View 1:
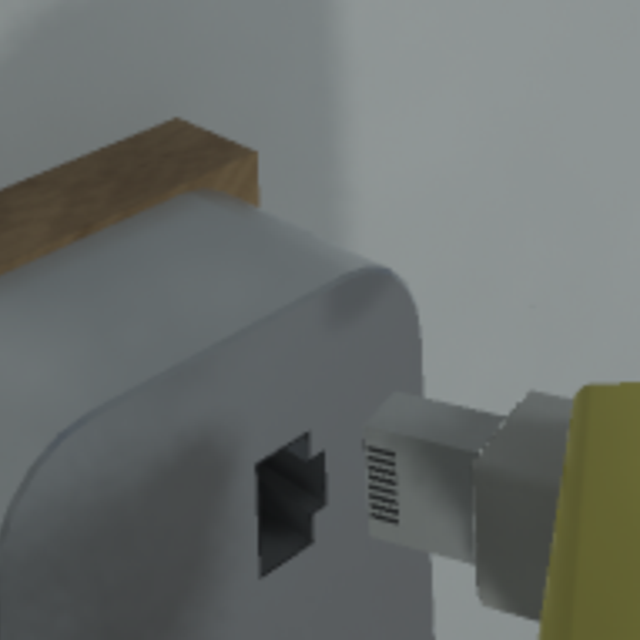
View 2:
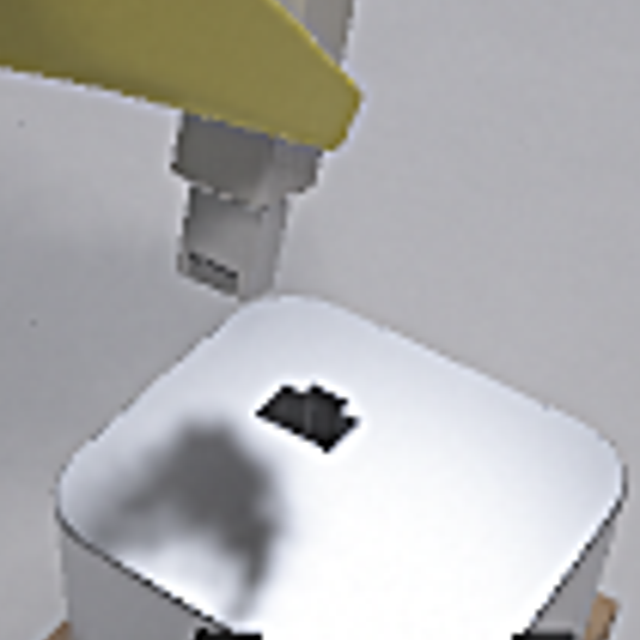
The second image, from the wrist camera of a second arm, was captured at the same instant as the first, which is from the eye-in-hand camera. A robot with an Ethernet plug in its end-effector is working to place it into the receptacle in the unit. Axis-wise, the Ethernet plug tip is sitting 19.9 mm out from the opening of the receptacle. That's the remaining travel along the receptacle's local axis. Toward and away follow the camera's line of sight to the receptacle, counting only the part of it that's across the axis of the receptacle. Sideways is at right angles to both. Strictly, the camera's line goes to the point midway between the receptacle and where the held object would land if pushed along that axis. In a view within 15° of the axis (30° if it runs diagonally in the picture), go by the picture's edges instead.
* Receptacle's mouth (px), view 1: [284, 503]
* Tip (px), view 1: [380, 461]
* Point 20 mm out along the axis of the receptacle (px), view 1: [400, 578]
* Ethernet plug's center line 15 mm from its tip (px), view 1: [503, 492]
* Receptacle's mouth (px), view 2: [307, 417]
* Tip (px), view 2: [223, 281]
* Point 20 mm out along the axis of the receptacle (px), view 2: [313, 312]
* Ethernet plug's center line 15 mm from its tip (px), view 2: [243, 180]
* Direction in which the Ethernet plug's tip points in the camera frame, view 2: [-0.20, 0.88, 0.44]
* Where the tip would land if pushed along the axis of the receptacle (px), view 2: [222, 385]
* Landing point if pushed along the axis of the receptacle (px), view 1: [266, 395]

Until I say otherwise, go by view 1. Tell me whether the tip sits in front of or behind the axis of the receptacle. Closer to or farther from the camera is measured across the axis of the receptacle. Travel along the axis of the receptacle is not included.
In front

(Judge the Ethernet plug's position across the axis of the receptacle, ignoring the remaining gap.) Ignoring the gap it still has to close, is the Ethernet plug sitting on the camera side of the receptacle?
Yes

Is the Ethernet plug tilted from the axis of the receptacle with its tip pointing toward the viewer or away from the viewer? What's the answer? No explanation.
Toward

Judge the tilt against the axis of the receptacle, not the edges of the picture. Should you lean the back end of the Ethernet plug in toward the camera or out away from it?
toward

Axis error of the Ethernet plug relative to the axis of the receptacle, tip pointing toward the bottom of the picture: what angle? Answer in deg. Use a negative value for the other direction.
12

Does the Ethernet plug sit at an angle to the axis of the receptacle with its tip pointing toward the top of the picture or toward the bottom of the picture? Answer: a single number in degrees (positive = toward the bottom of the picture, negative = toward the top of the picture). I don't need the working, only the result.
12

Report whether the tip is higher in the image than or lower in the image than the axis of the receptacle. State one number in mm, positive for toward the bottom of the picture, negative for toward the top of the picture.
-8.2

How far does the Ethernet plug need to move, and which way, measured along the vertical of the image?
8.2 mm toward the bottom

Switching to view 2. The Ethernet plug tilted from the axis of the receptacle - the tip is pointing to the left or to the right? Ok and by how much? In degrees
9 deg left
